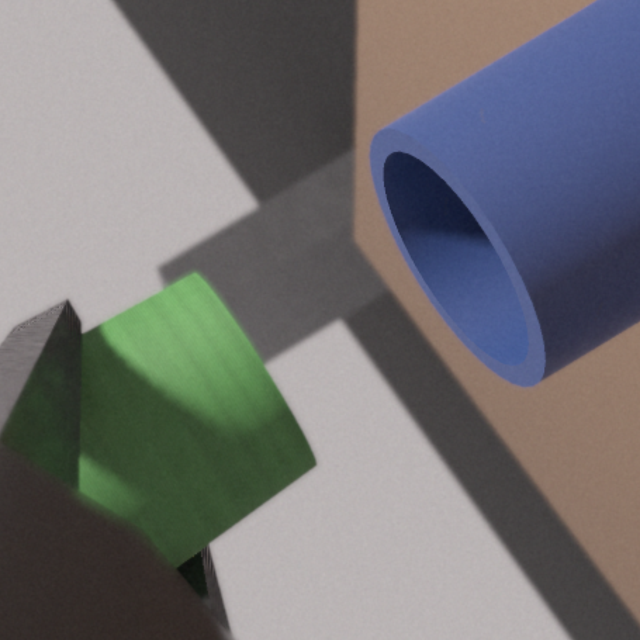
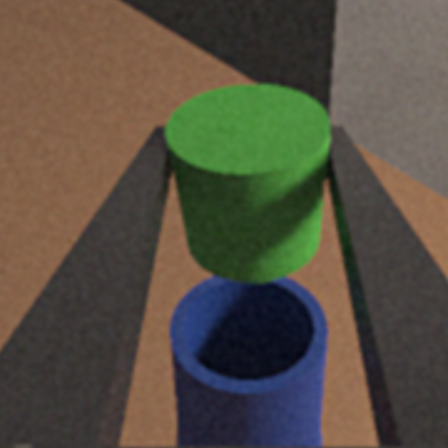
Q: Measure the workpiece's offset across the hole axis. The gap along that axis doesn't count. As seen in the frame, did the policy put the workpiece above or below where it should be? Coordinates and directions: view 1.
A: Above

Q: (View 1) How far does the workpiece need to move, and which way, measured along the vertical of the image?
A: 1.0 mm toward the bottom

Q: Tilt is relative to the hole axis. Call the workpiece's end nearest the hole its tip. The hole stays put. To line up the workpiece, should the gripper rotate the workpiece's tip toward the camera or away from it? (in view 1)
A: Rotate the tip 3° away from the camera.

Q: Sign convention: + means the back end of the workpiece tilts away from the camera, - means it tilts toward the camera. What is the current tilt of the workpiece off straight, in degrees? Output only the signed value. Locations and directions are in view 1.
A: +3
